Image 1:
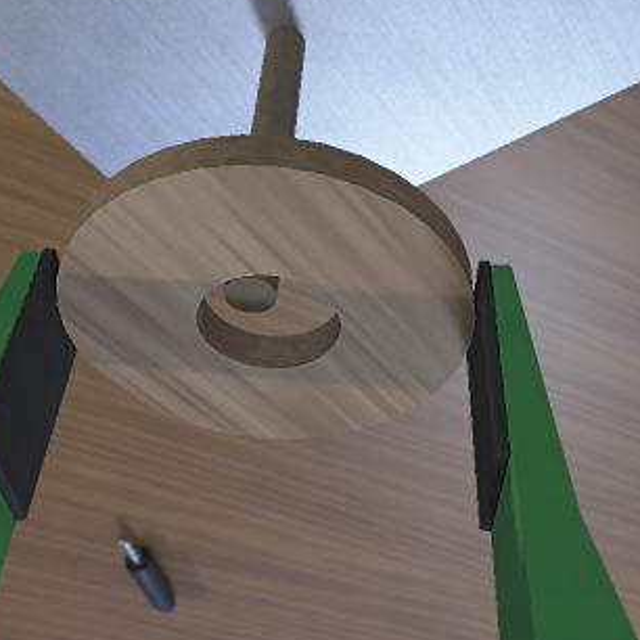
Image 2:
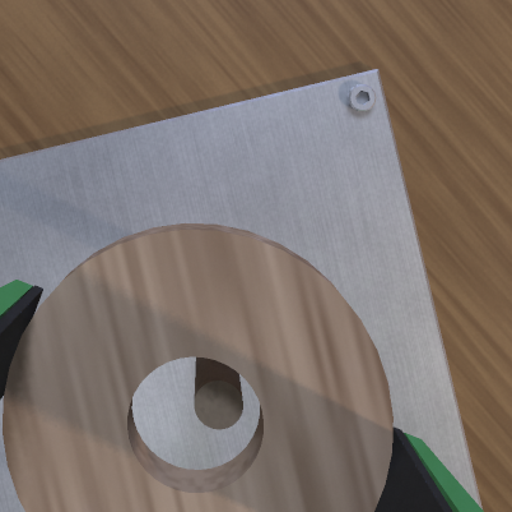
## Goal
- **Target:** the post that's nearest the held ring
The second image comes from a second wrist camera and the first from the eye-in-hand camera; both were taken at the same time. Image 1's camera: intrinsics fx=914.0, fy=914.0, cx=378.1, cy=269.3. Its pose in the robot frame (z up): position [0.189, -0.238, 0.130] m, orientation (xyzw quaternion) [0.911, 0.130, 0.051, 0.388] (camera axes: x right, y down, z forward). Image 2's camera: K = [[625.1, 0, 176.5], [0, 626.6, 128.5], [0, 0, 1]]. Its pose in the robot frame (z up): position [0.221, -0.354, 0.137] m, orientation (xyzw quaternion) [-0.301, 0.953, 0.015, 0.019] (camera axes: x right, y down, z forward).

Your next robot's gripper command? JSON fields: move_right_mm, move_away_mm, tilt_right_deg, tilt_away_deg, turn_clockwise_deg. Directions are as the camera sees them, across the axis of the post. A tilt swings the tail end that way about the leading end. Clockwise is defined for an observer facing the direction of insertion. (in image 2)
{"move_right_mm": 3.1, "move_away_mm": 0.0, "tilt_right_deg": 0, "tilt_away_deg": 0, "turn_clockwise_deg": 0}
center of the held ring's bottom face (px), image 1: (272, 291)
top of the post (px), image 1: (250, 295)
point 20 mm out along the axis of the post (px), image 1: (231, 430)
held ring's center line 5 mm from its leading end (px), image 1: (268, 322)
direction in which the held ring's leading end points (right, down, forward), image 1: [0.01, -0.72, 0.69]
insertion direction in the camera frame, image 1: [0.01, -0.72, 0.69]
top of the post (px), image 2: (218, 405)
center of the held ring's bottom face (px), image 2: (195, 406)
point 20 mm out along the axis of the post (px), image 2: (222, 494)
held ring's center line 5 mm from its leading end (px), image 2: (195, 424)
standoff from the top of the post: 0 mm
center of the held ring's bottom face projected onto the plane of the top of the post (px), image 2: (195, 405)
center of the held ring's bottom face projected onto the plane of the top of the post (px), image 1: (272, 290)
